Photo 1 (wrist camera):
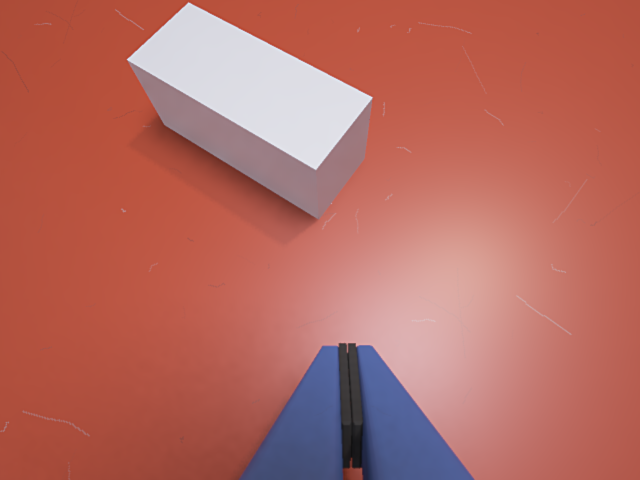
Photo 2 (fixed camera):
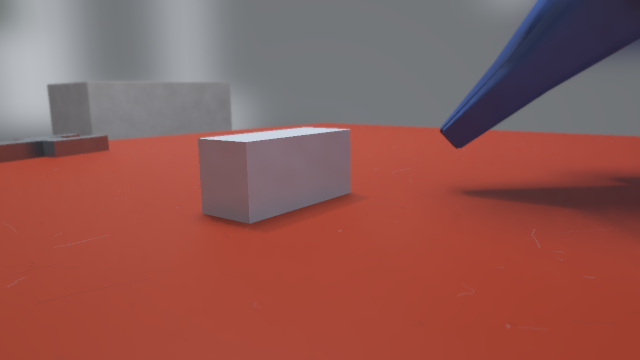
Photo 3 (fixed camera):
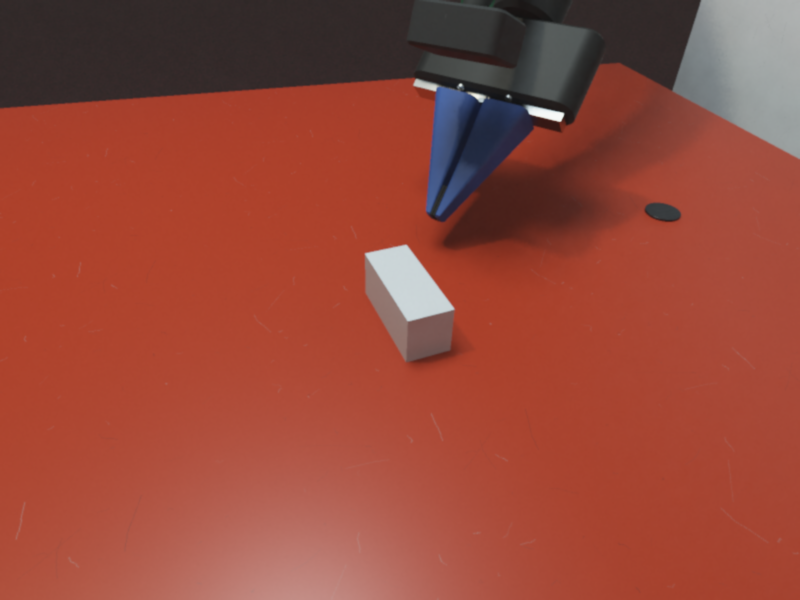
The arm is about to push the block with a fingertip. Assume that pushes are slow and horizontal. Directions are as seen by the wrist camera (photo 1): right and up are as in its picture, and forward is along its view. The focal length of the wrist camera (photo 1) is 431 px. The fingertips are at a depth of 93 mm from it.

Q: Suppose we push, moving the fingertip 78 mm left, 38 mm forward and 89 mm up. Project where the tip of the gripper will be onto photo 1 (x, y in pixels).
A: (82, 35)

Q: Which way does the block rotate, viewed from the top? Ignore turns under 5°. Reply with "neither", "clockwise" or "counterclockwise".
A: neither

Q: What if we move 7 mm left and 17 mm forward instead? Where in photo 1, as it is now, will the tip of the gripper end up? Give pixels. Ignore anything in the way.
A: (315, 343)

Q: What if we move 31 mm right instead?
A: (492, 362)

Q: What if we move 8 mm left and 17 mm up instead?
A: (309, 282)

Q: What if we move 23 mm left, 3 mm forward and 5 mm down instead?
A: (241, 382)
